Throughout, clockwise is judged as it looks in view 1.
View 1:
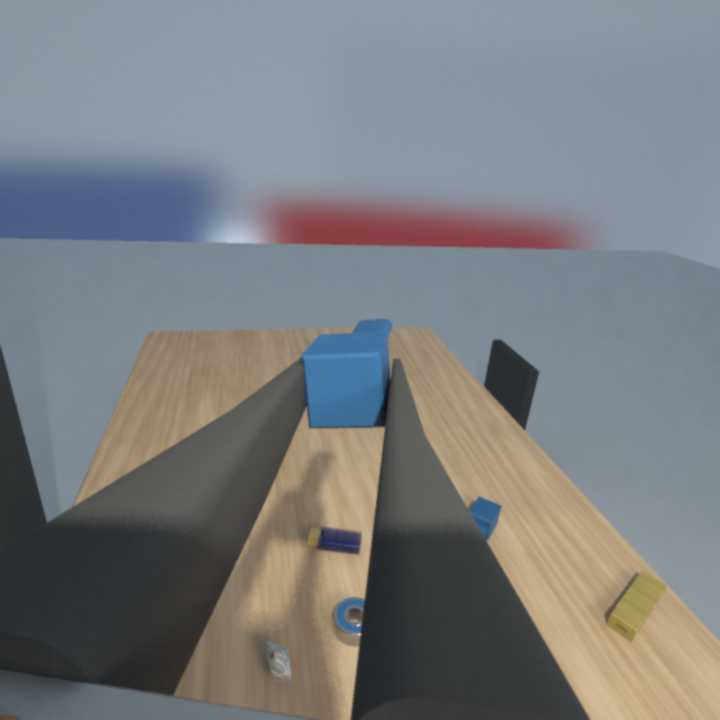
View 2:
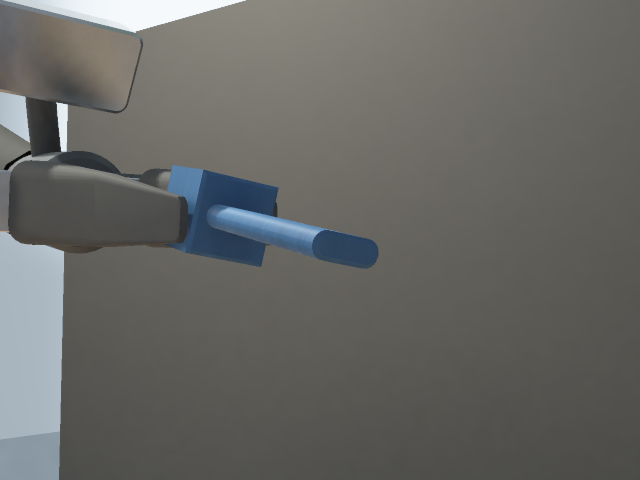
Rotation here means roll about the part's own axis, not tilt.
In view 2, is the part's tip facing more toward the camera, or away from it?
toward
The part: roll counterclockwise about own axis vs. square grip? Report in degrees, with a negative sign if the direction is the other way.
9
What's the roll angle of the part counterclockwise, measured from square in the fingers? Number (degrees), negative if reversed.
9
